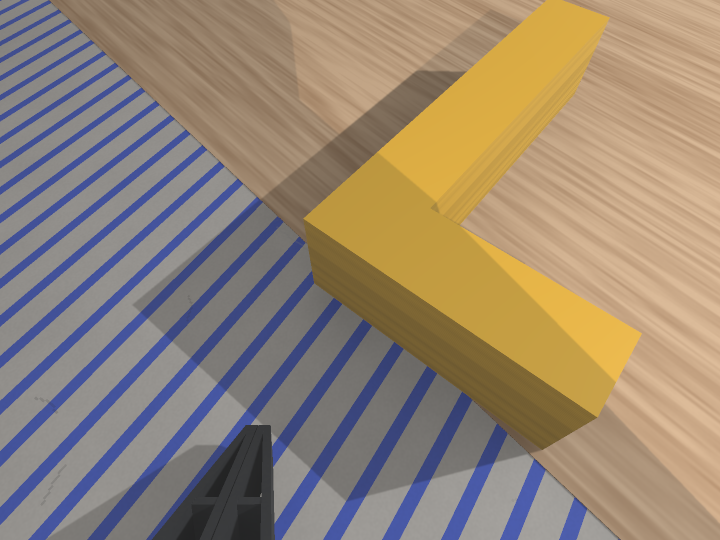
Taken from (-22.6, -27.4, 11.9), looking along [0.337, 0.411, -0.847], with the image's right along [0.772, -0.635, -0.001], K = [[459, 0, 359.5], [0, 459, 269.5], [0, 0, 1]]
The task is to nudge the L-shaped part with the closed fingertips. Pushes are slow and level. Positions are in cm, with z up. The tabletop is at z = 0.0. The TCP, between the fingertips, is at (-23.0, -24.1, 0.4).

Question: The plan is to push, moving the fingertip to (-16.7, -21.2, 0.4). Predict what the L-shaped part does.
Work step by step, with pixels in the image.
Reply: The push goes from (259, 444) to (379, 234).
In the image, it goes mostly up.
The center of mass is at (475, 185). Projected to the push's height, it's at (468, 209).
The push's line passes left of the center of mass.
Pushing up, left of the center of mass, turns it clockwise.
Answer: It slides, and turns clockwise by about 10° (seen from above).
